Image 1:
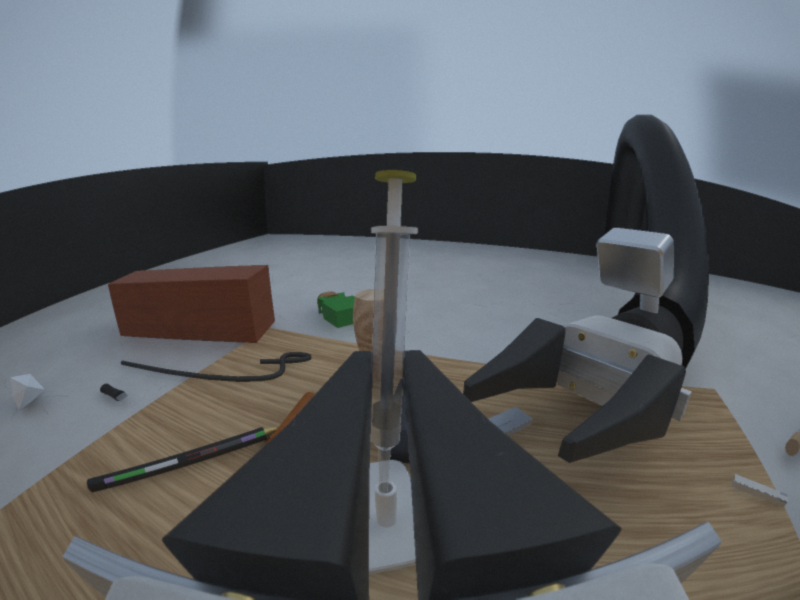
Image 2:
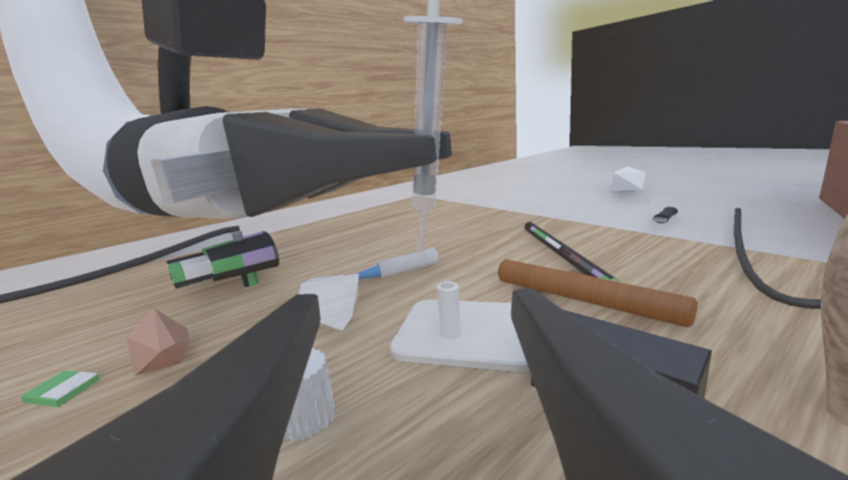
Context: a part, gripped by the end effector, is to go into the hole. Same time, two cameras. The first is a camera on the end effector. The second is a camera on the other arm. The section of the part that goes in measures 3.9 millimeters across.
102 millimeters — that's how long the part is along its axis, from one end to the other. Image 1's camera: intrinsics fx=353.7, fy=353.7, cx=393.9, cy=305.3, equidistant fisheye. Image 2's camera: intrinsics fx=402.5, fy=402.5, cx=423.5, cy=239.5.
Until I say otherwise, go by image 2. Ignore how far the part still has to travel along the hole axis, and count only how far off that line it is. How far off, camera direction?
6 mm too far from the camera.
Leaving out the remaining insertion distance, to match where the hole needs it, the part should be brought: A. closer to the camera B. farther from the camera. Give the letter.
A
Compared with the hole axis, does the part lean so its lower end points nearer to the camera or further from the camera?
further
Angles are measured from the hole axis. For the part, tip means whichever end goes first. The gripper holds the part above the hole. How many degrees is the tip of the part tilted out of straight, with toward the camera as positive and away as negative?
-7.6°
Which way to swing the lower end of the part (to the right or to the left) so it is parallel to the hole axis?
right
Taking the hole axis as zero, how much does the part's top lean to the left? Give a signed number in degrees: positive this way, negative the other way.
-7.4
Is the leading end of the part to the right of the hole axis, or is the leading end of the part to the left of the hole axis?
left
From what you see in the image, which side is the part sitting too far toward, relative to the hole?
The left
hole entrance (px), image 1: x=385, y=487
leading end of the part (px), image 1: x=383, y=491
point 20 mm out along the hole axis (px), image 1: x=384, y=452
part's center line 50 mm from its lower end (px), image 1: x=388, y=356
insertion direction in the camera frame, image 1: [0.01, 0.94, 0.35]
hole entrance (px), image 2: x=447, y=285
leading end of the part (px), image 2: x=421, y=256
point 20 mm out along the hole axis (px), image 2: x=444, y=239
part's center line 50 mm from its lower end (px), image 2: x=427, y=133
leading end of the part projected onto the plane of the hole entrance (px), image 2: x=423, y=281
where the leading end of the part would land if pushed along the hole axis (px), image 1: x=384, y=510
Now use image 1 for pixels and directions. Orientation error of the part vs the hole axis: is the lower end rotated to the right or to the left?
left
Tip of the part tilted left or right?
Left
